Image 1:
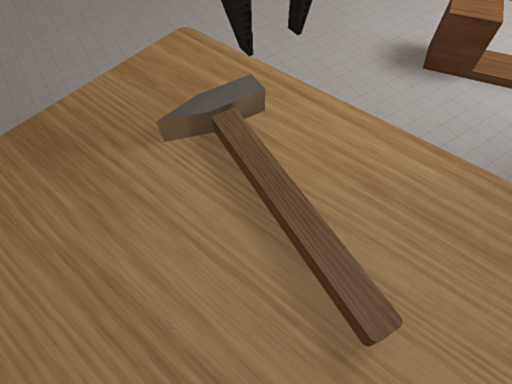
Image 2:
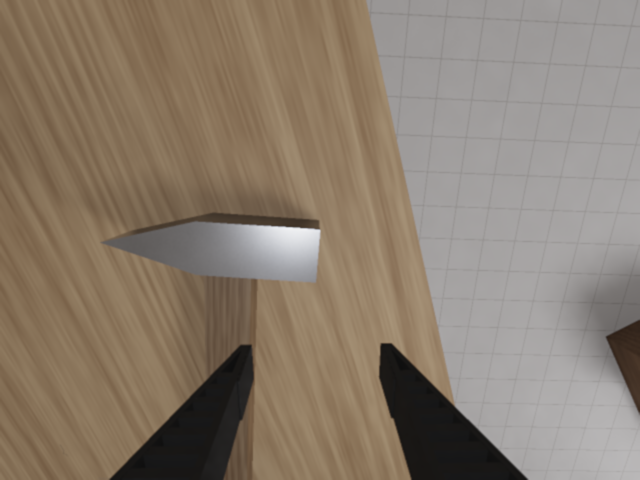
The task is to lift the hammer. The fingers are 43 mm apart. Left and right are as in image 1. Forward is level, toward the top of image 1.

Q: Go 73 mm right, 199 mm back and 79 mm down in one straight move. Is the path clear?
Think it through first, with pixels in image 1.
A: Path of the gripper's tip: (271, 41) to (388, 328)
Height above the table: 78 mm to -1 mm
After 168 mm, a finger hits the hammer at (323, 252).
Answer: No
